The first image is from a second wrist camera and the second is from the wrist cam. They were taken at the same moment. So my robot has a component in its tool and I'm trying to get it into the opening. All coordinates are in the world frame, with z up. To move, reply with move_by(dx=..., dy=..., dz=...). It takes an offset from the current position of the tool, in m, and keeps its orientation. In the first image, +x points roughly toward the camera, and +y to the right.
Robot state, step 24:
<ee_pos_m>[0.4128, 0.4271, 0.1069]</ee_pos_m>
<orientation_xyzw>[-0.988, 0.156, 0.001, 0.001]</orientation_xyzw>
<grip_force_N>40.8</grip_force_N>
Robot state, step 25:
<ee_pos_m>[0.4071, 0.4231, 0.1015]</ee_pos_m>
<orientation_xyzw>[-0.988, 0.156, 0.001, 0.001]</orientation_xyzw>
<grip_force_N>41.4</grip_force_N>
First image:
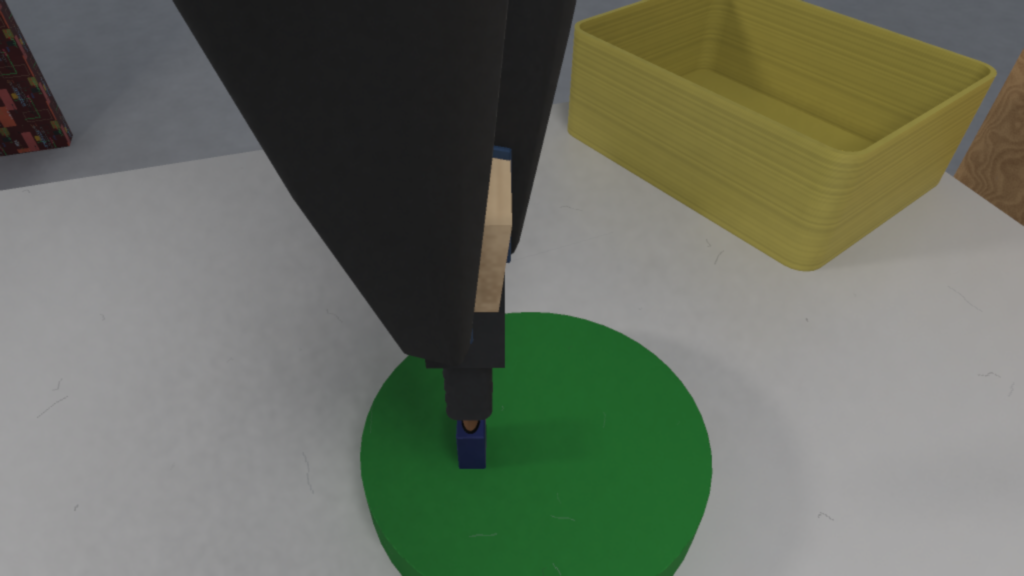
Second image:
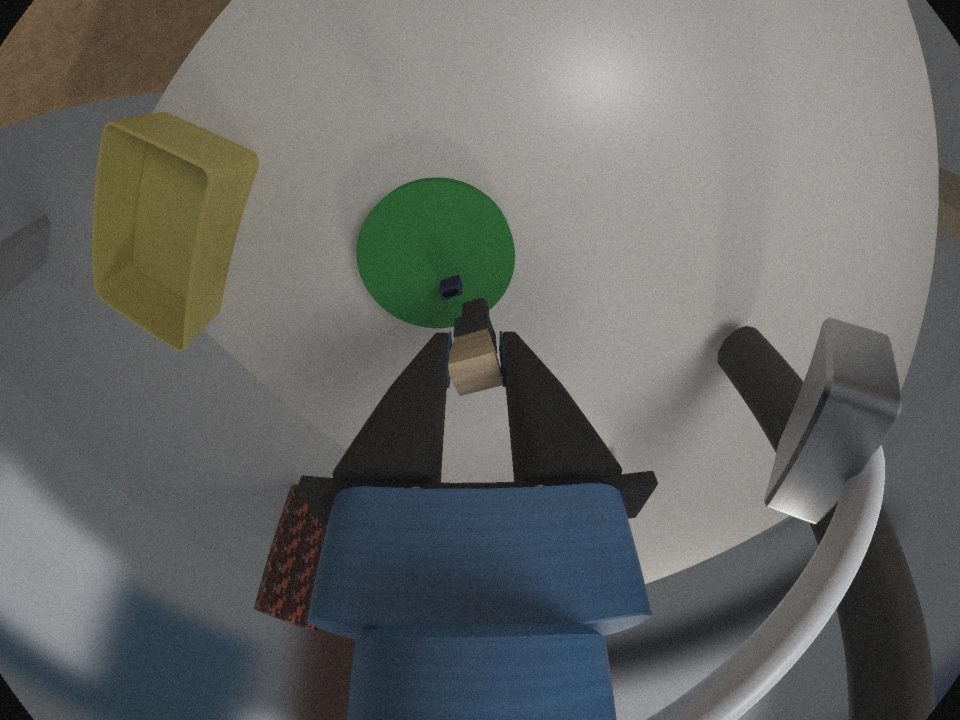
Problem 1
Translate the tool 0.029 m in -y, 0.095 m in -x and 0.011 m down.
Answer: move_by(dx=-0.0950, dy=-0.0290, dz=-0.0110)

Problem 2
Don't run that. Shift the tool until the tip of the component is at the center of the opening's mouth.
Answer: move_by(dx=-0.0182, dy=-0.0014, dz=-0.0262)

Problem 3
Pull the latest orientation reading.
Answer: [-0.988, 0.156, 0.001, 0.001]

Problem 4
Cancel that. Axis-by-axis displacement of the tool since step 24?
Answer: [-0.0057, -0.0040, -0.0054]
